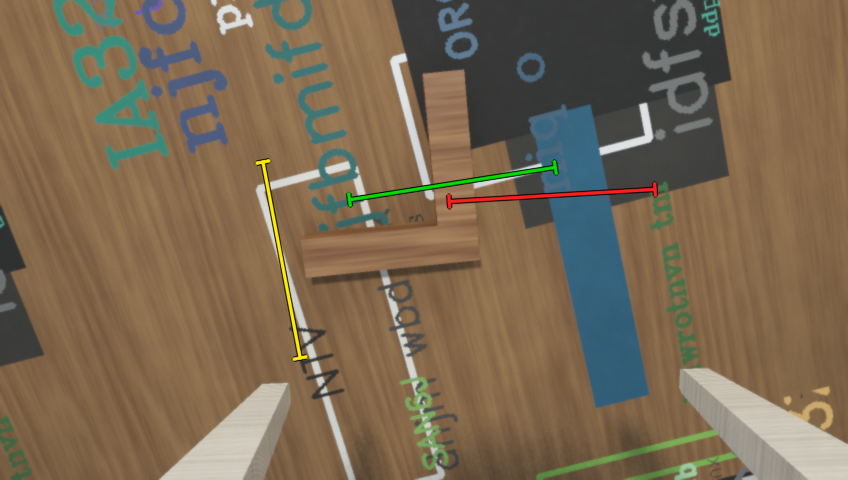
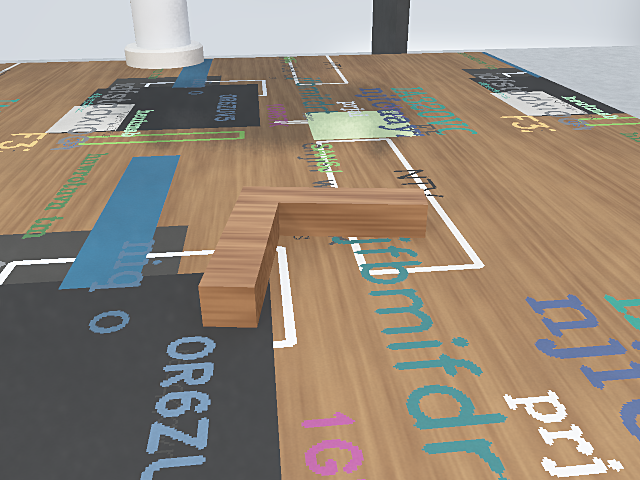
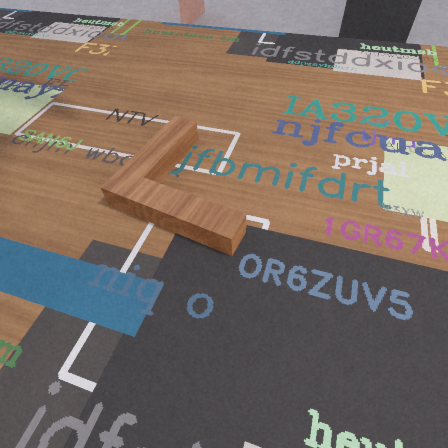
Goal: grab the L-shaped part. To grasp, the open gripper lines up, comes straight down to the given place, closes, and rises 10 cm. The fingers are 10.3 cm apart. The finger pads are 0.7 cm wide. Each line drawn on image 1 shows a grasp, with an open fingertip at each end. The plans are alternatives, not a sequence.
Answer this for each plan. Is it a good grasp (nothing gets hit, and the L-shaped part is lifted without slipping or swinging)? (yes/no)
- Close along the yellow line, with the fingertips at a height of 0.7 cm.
no
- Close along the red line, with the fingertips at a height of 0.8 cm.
no
